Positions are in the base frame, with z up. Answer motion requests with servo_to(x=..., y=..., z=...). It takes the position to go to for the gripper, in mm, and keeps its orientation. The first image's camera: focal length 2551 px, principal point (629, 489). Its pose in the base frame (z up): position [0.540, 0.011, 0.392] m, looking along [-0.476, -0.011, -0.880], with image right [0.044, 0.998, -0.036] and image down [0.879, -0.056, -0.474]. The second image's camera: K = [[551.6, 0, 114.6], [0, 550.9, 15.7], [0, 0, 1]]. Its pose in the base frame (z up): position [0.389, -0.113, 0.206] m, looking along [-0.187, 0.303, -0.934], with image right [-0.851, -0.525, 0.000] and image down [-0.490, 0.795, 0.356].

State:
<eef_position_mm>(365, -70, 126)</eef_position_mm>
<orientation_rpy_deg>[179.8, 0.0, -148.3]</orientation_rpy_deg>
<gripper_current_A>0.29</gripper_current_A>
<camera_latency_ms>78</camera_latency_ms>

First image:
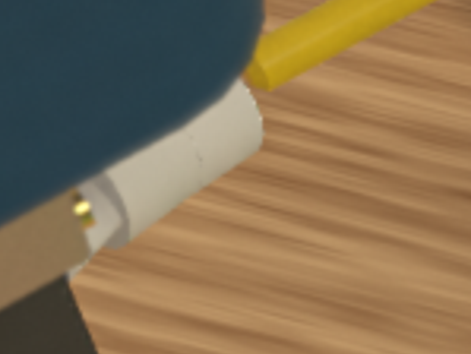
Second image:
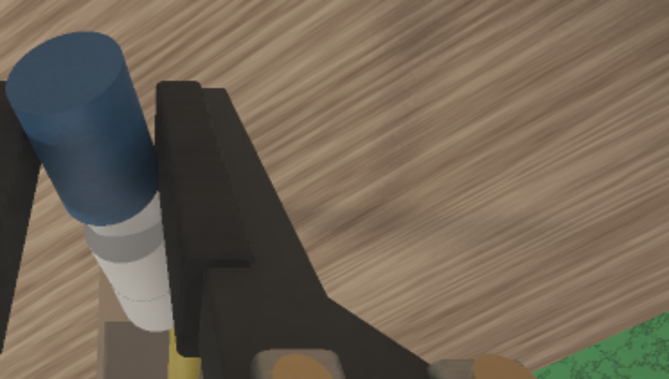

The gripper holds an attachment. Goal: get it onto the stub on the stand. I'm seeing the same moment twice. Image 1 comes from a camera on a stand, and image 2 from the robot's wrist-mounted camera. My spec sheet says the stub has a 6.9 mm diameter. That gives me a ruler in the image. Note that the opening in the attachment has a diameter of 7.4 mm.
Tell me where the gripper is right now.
(365, -70, 126)
